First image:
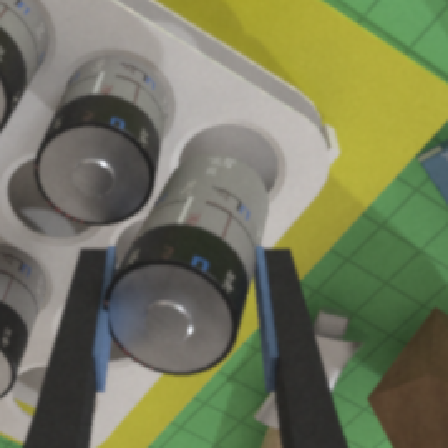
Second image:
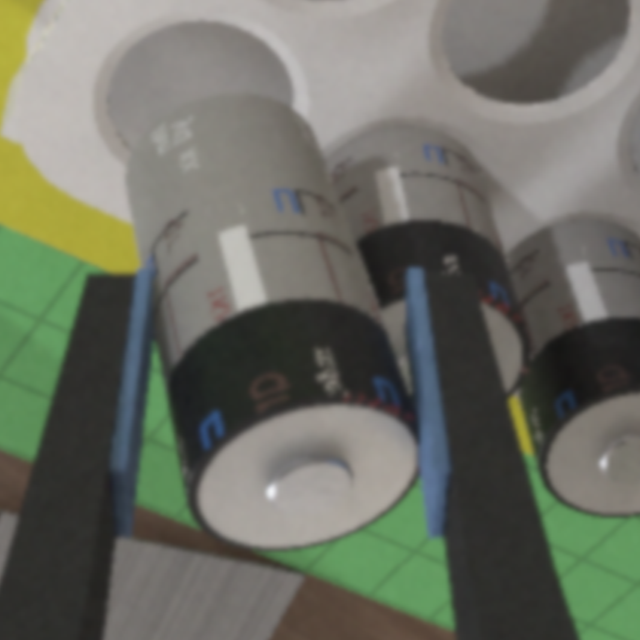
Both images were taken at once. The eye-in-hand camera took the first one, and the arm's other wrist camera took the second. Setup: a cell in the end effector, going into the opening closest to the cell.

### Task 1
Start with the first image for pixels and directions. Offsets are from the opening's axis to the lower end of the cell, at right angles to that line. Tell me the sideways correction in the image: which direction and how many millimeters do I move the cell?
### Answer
Right, 3 mm

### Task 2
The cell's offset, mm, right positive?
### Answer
-3 mm

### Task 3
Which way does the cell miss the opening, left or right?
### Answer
left

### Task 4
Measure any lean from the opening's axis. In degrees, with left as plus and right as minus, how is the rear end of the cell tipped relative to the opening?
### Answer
+9.3°

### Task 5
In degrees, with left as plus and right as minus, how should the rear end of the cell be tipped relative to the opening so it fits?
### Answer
-9.3°

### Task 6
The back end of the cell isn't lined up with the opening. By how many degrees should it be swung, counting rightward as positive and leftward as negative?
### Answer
+9.3°

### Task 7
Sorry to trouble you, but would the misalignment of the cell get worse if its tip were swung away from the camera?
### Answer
Yes
